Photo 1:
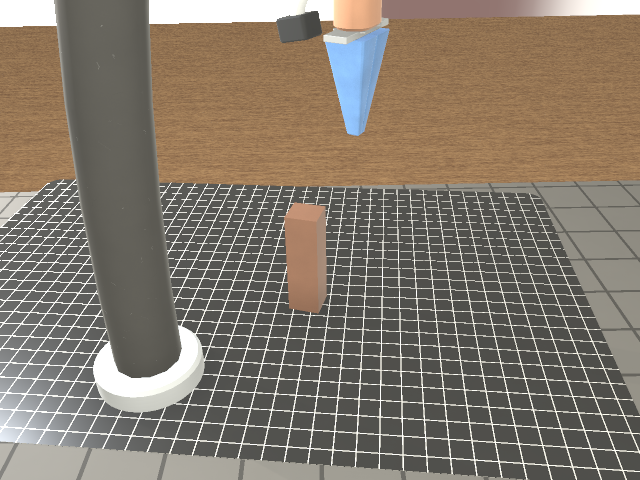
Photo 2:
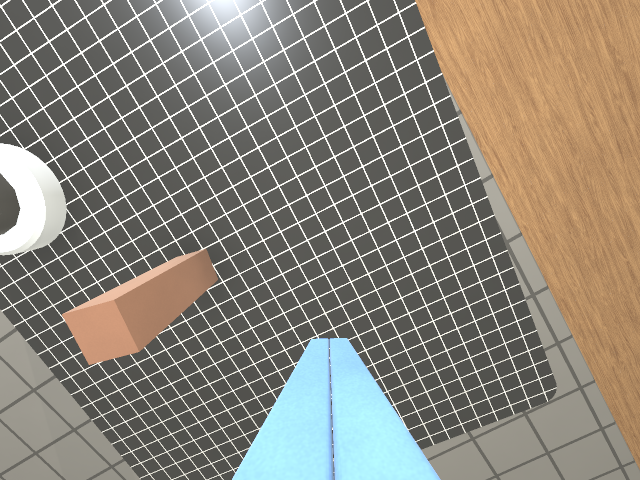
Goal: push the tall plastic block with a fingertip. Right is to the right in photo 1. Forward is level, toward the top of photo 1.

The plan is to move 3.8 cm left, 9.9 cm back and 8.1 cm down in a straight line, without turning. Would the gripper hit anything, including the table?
Yes.
